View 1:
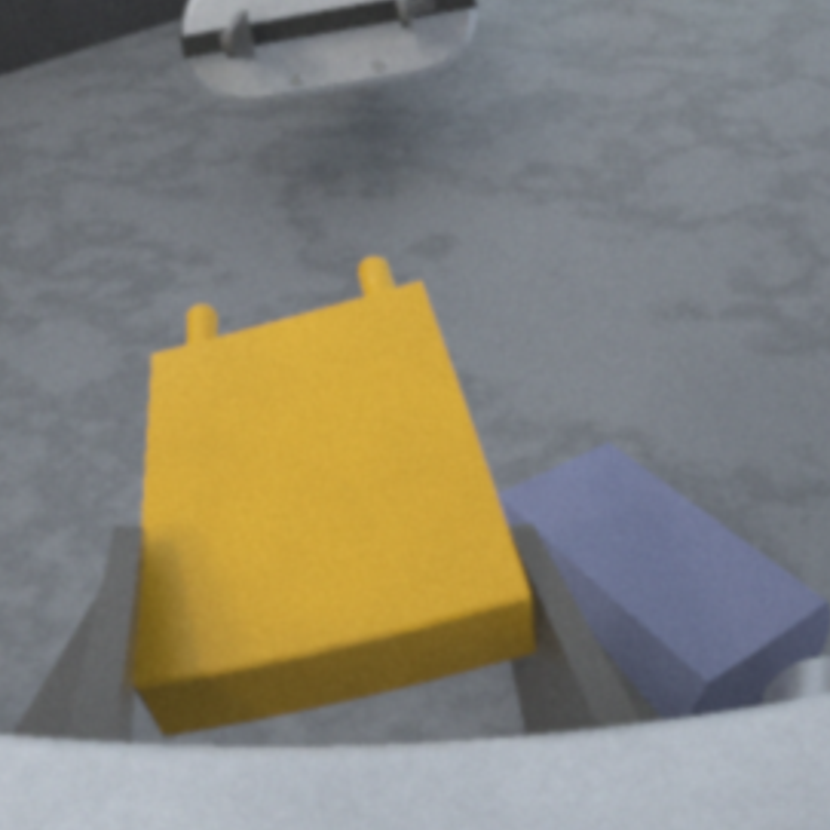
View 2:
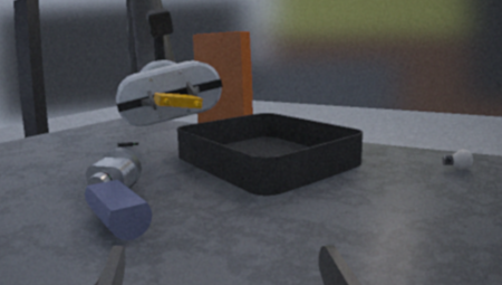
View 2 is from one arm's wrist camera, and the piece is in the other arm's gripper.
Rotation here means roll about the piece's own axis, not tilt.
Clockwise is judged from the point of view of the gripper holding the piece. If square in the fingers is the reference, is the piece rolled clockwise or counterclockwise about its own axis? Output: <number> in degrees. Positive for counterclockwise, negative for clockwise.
+18.1
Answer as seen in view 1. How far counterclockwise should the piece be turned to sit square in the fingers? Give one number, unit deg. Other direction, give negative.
-18.1
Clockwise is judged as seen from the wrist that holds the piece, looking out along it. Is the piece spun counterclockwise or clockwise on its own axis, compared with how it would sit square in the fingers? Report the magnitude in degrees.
18.1 degrees counterclockwise
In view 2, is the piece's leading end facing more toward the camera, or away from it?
toward
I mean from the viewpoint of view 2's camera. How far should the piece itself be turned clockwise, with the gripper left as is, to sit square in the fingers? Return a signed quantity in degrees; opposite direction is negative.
-18.1
